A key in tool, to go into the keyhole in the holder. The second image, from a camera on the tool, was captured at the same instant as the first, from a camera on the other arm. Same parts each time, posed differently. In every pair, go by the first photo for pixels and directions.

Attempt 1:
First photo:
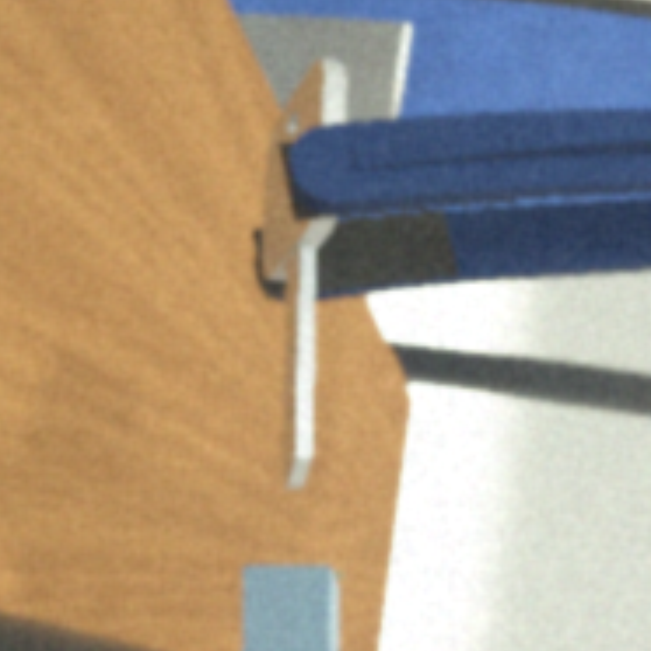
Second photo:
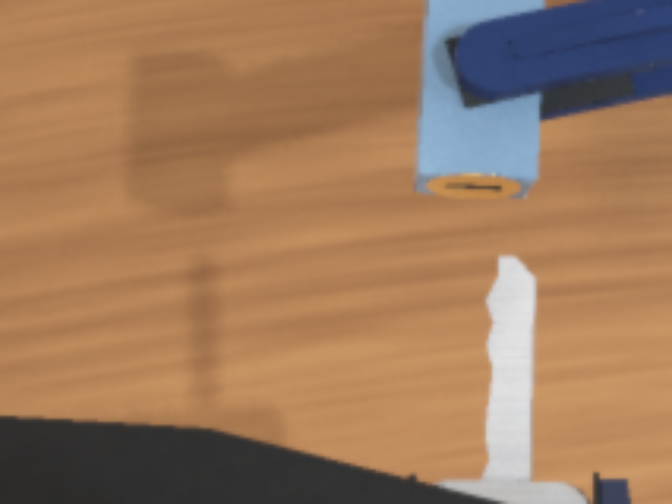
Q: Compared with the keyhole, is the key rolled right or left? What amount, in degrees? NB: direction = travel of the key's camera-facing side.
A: Right, 23°
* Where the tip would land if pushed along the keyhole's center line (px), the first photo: [292, 568]

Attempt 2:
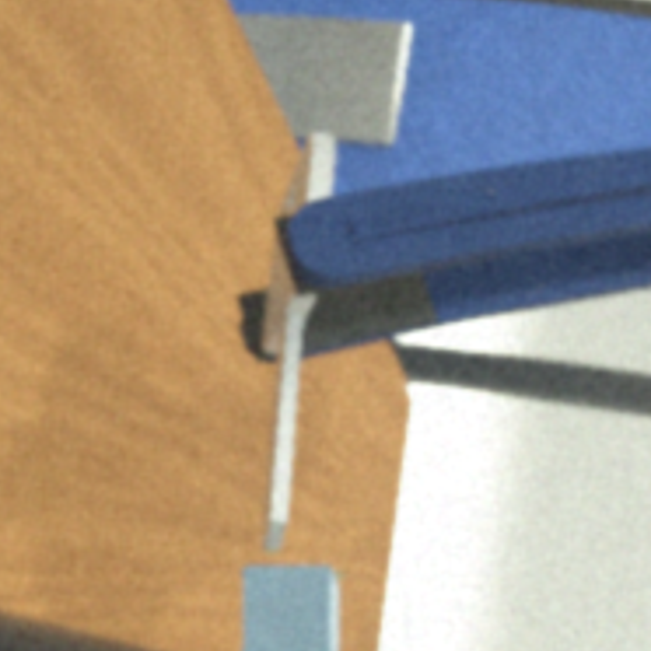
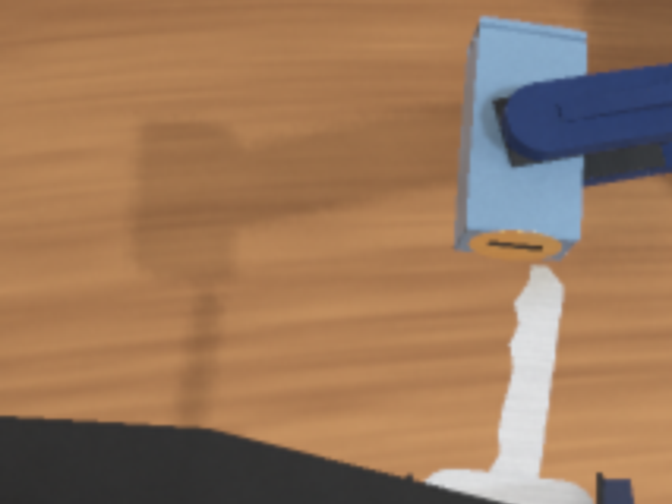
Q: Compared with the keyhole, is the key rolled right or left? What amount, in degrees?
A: Right, 17°
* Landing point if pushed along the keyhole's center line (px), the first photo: [270, 569]

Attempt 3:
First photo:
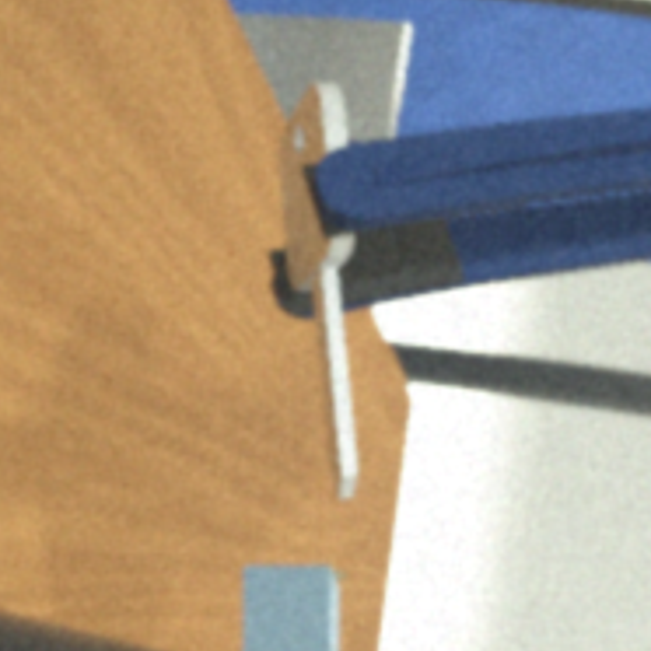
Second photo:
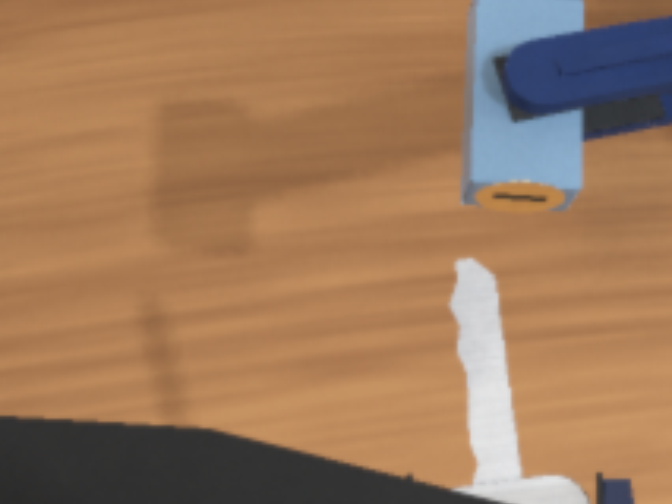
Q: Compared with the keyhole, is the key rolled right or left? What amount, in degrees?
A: Right, 18°
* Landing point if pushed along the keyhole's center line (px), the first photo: [343, 586]

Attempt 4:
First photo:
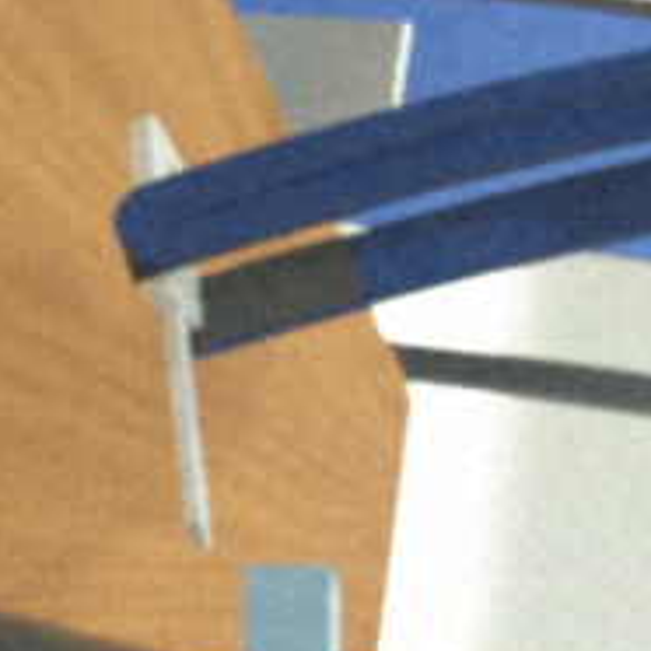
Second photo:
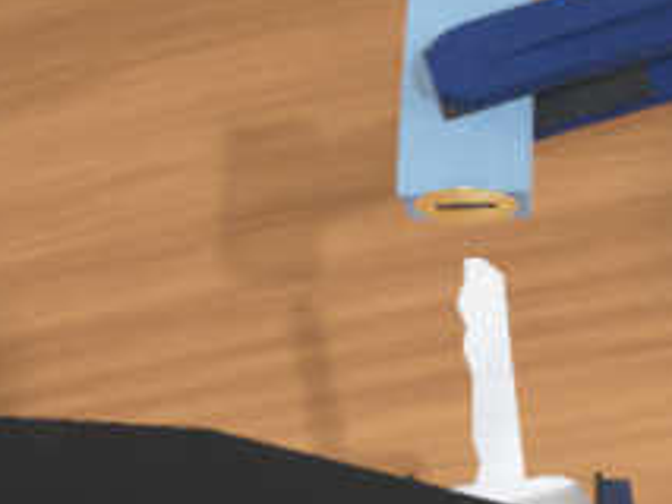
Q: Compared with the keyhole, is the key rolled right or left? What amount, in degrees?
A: Left, 2°
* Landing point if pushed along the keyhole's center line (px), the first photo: [201, 576]

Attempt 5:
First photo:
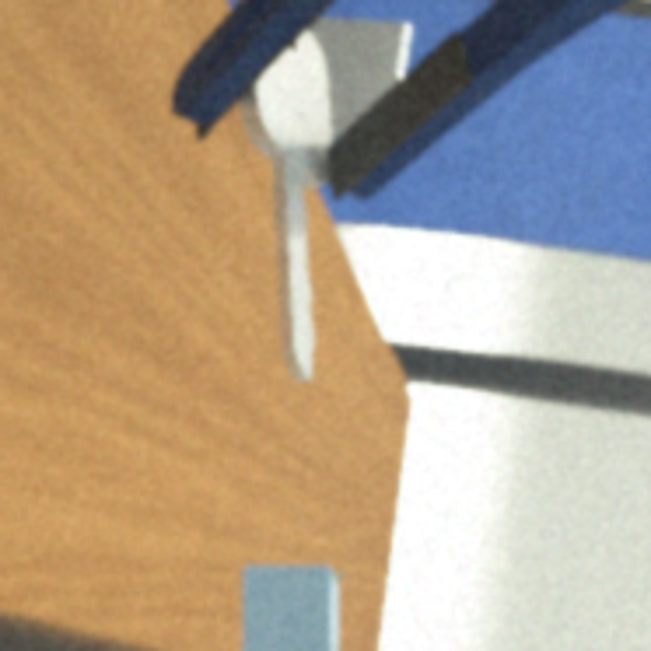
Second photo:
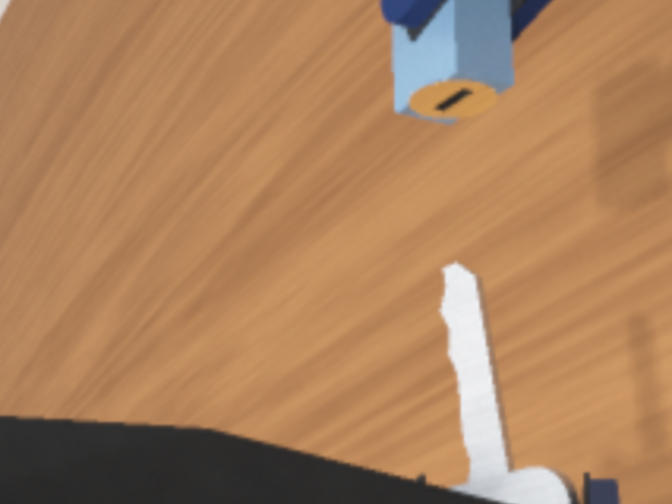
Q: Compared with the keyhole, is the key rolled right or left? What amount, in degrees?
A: Left, 19°
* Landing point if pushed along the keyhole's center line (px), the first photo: [298, 576]

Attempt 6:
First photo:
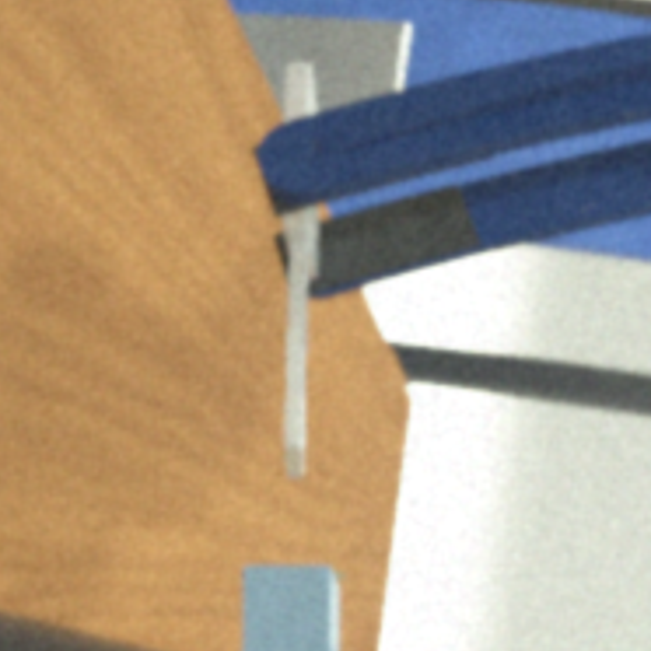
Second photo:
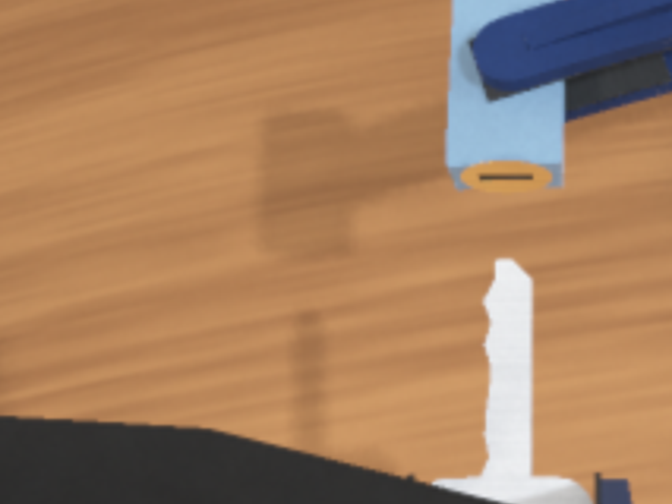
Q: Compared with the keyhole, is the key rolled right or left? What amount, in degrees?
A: 0°
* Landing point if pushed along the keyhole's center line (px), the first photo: [293, 575]
